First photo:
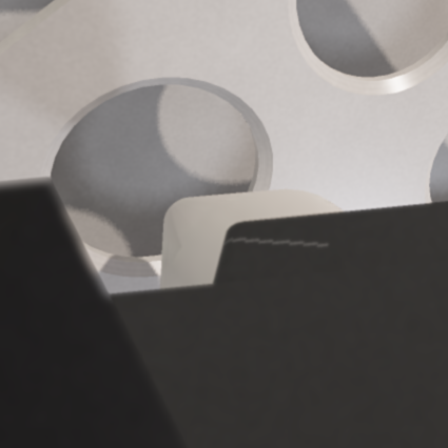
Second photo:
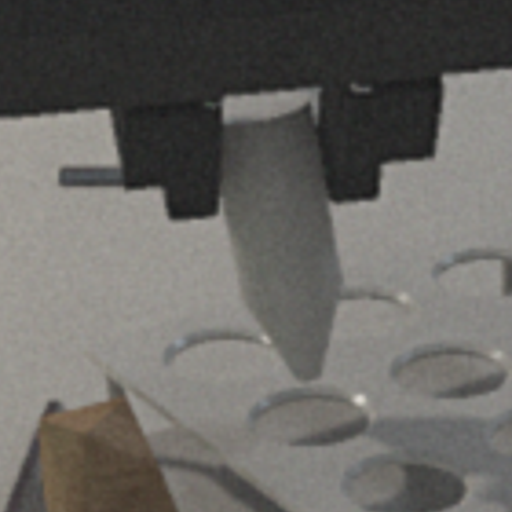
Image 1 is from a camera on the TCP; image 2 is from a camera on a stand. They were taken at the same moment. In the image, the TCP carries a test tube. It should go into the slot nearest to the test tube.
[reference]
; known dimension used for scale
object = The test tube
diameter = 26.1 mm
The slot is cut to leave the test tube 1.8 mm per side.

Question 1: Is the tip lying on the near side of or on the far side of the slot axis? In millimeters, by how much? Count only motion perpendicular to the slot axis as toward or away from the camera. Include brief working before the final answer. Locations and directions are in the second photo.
The second photo: tip at (308, 377), slot at (311, 415)
The first photo: tip at (187, 219), slot at (163, 182)
Let g be the gap along the axis, d the offset away from the second photo's camera, and s the offset to the right in the second photo
s ≈ -0.3 mm
In the second photo it looks 9.8 mm out along the axis: 0.89 g + 0.46 d = 9.8
In the first photo it looks 0.2 mm across the axis (right is positive): 0.96 d - 0.28 s = 0.2
Solving: g = 10.9 mm, d = 0.1 mm
Answer: 0.1 mm to the far side

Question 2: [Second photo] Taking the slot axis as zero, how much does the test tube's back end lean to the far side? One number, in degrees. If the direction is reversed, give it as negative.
7
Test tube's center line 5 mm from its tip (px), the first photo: (202, 233)
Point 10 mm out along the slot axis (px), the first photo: (184, 217)
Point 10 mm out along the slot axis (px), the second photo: (310, 380)
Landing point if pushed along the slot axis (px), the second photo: (310, 415)
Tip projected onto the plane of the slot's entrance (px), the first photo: (164, 180)
